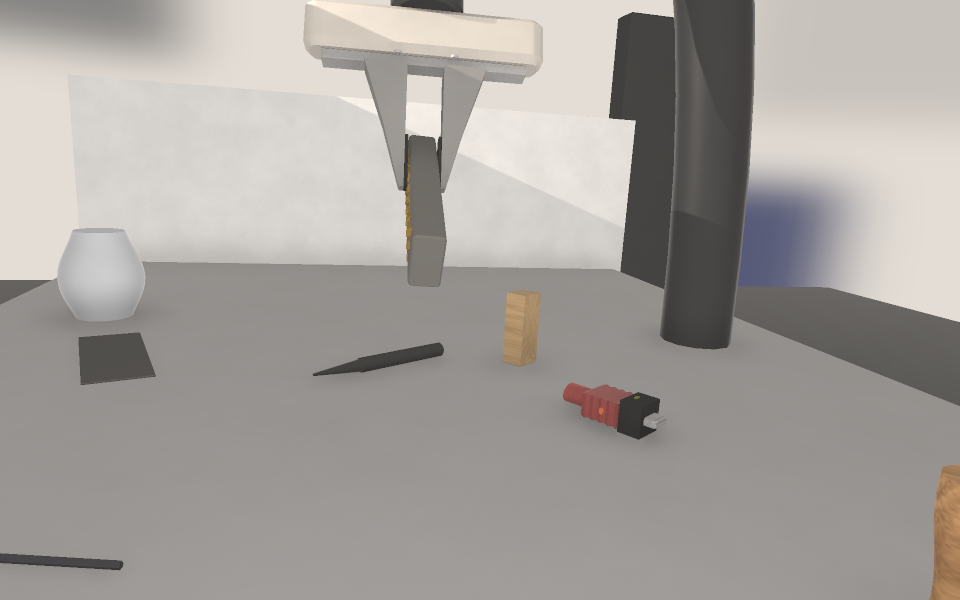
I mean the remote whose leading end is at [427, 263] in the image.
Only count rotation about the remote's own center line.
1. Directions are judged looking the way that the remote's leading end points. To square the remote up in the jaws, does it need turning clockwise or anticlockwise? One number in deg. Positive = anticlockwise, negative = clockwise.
-3

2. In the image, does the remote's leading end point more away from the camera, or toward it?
toward

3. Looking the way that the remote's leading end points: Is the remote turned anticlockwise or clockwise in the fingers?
anticlockwise

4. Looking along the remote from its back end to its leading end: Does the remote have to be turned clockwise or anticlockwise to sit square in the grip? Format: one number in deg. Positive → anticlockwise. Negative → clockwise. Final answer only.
-3
